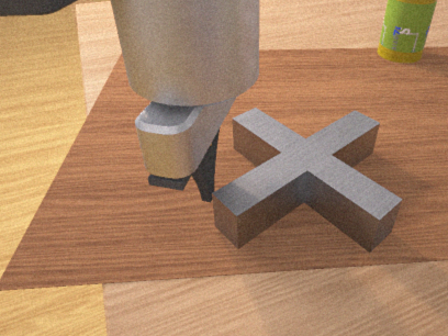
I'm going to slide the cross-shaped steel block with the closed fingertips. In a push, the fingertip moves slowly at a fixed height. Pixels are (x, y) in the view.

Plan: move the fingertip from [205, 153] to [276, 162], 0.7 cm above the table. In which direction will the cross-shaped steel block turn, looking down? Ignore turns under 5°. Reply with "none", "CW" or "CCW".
CW
